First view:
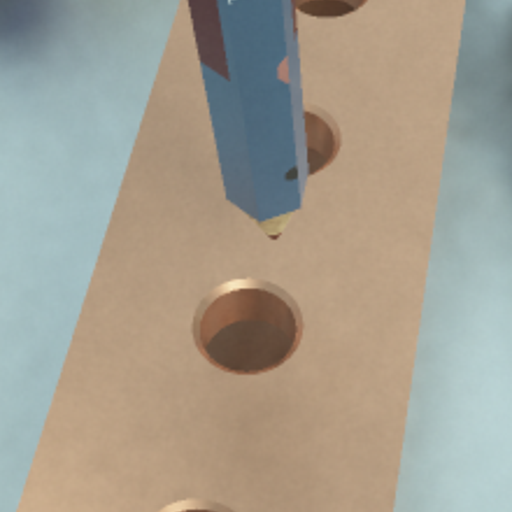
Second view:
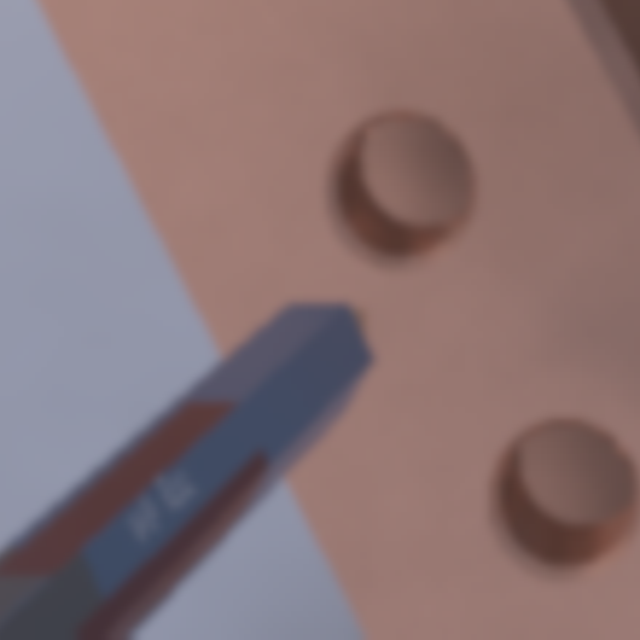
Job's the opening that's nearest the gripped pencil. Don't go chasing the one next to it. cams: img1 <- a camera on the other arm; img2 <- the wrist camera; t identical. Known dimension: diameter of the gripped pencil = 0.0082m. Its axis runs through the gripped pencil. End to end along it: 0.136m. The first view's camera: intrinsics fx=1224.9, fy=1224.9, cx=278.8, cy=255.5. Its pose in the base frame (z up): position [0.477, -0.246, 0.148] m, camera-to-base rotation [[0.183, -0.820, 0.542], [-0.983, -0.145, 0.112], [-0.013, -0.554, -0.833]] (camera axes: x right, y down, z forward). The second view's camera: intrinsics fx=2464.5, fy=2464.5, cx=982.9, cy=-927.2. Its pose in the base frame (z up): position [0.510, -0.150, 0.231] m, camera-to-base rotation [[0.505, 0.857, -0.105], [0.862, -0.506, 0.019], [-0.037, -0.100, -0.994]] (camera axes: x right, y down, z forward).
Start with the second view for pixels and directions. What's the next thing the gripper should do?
Swing the gripped pencil's tail end 6° toward the bottom of the picture, pivoting on its leading end. Move the gripped pencil 5.0 mm toward the top of the picture. Then guide it straight in.
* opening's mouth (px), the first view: (247, 325)
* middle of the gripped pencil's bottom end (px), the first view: (274, 236)
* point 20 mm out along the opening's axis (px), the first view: (240, 217)
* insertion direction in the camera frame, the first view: [0.01, 0.55, 0.83]
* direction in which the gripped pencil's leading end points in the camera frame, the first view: [0.06, 0.47, 0.88]
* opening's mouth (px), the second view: (400, 191)
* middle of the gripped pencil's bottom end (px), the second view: (361, 315)
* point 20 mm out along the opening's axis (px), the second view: (322, 292)
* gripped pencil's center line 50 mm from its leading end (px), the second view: (72, 590)
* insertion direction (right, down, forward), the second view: [0.04, 0.10, 0.99]
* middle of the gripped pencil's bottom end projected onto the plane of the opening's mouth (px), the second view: (402, 258)
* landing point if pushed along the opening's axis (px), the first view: (276, 294)
